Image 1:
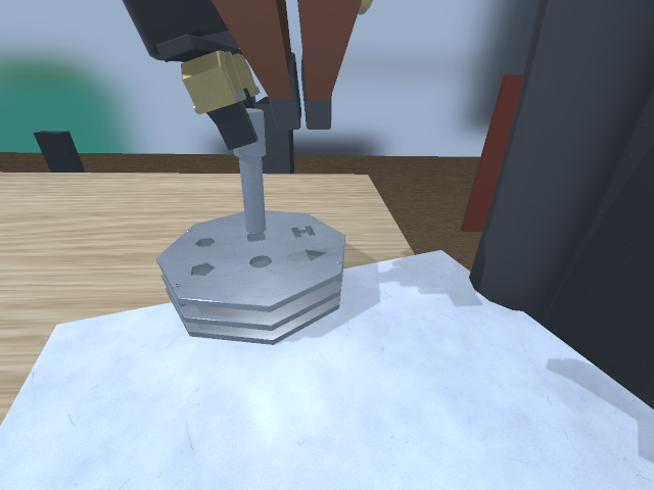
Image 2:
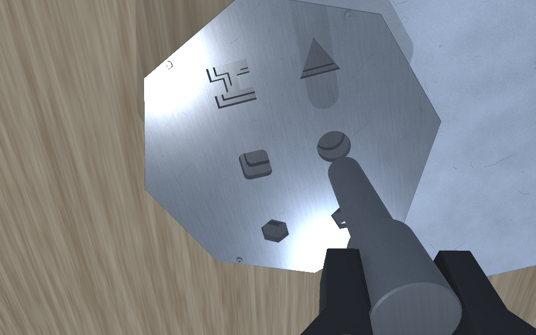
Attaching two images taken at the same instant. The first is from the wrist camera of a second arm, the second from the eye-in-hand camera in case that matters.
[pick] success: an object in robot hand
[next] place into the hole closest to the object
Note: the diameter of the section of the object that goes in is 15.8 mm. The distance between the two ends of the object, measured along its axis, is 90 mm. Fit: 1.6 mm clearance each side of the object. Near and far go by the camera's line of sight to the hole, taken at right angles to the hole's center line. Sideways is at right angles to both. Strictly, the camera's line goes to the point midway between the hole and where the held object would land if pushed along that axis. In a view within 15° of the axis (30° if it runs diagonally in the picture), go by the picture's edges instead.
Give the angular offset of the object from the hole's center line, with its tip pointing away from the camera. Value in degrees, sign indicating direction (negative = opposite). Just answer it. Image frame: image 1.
1

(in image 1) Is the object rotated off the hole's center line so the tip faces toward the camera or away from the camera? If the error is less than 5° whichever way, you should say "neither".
neither

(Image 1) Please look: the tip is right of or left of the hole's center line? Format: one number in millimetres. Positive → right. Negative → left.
-1

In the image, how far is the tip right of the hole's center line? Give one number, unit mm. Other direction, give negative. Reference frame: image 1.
-1
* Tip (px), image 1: [256, 230]
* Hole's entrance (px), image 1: [260, 261]
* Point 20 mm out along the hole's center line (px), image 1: [258, 241]
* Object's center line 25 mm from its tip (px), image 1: [253, 201]
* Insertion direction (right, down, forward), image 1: [-0.02, 0.86, 0.50]
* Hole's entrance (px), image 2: [333, 146]
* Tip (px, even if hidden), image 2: [343, 171]
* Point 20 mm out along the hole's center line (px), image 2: [340, 160]
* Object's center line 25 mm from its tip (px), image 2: [355, 195]
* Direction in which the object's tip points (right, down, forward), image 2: [0.01, -0.39, 0.92]
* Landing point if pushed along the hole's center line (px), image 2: [333, 148]
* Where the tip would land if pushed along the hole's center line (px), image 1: [259, 261]
